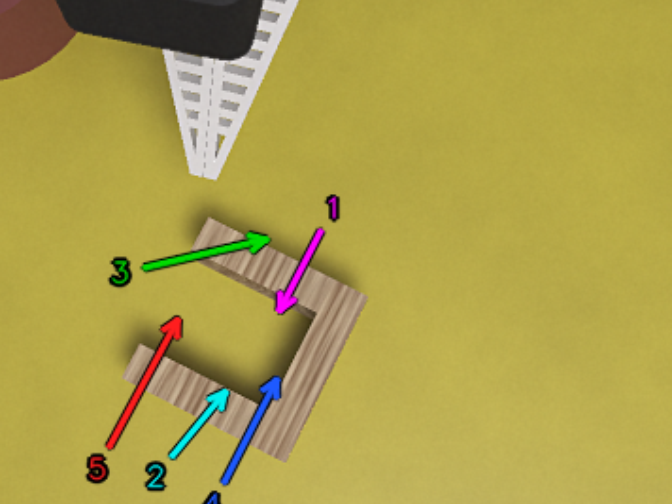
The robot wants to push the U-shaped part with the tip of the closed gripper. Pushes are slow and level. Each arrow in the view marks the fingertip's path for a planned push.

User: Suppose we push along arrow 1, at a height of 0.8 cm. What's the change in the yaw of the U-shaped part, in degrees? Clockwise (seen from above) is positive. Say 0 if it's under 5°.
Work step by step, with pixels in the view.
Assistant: The push goes from (320, 231) to (279, 310).
In the view, it goes mostly down.
The center of mass is at (261, 347).
The push's line passes through the center of mass.
Pushing down, through the center of mass, slides it with almost no turn.
Answer: 0
